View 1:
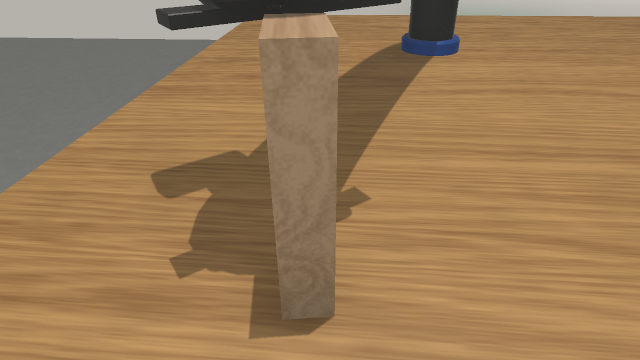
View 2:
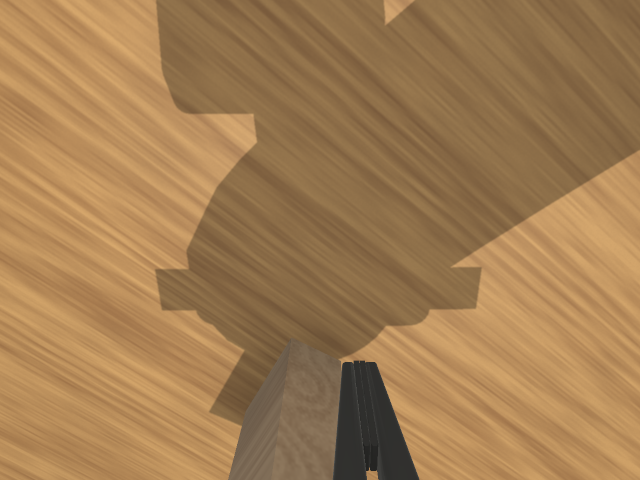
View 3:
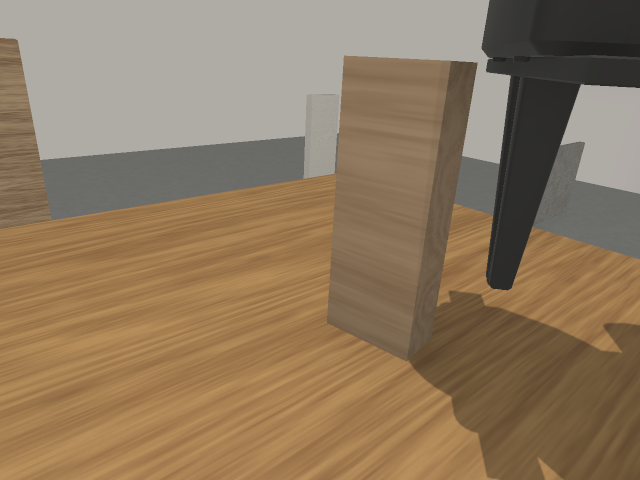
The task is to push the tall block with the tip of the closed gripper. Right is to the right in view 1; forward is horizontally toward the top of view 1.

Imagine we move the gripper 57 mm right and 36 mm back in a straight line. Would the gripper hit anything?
Yes
